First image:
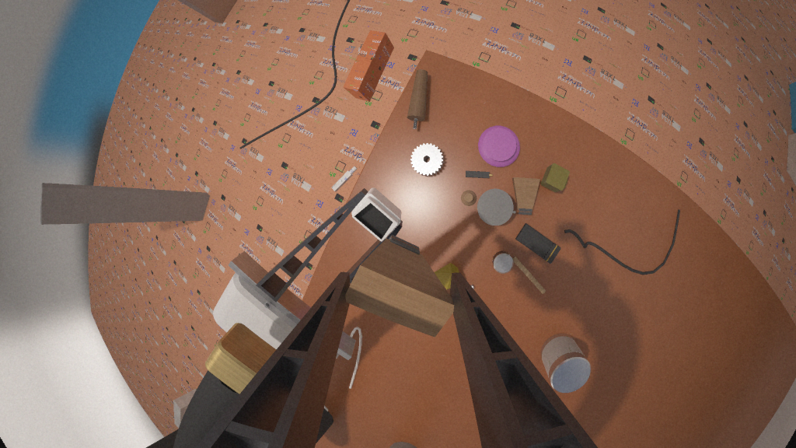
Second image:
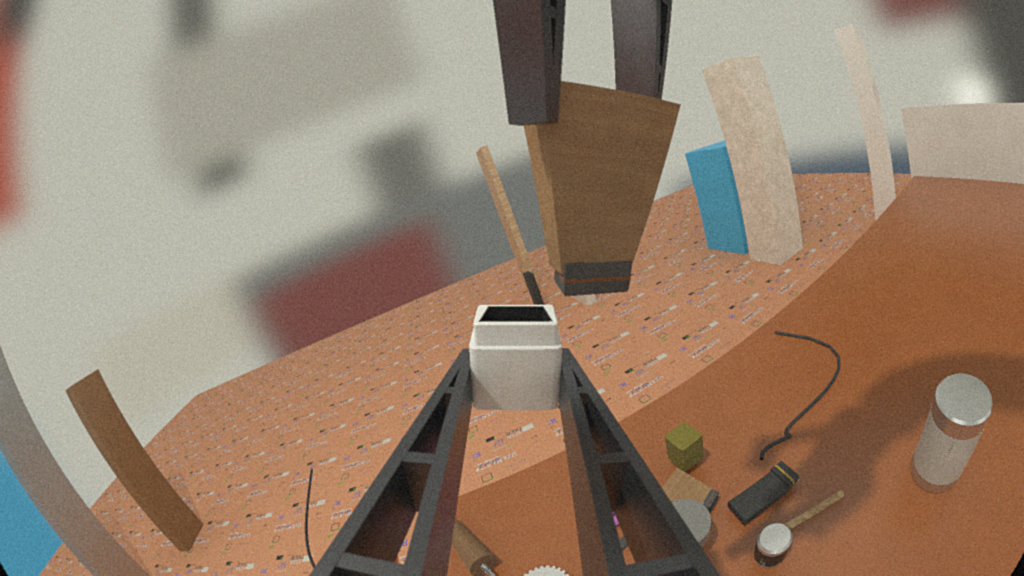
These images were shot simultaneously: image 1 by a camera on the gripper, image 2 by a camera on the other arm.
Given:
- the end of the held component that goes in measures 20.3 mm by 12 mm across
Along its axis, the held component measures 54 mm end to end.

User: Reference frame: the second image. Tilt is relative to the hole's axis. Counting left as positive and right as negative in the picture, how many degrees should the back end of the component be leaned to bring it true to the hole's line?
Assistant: 2°

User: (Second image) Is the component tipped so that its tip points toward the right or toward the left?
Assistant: Its tip points toward the left.

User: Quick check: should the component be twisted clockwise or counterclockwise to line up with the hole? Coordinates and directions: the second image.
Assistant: clockwise

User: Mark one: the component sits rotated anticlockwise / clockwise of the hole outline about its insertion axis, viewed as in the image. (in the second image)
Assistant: anticlockwise

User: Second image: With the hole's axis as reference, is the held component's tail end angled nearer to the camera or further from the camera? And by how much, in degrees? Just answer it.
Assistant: 1° nearer

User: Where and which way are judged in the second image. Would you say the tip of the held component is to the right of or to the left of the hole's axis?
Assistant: right
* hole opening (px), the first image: [374, 220]
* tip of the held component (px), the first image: [400, 249]
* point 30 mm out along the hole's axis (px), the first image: [367, 237]
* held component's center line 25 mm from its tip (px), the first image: [400, 270]
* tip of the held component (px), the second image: [588, 287]
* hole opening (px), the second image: [515, 313]
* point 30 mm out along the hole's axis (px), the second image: [515, 209]
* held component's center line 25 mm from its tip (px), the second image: [595, 199]
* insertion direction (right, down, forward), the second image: [0.01, 0.96, 0.27]
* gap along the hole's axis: 8.0 mm
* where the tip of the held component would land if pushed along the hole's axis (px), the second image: [586, 313]
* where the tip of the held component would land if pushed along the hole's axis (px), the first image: [401, 244]

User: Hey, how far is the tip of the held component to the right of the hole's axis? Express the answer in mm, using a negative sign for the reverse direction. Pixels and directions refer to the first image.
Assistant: +17.6

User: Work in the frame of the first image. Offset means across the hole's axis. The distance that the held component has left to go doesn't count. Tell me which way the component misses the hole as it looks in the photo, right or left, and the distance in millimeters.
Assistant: Right, 17.6 millimeters
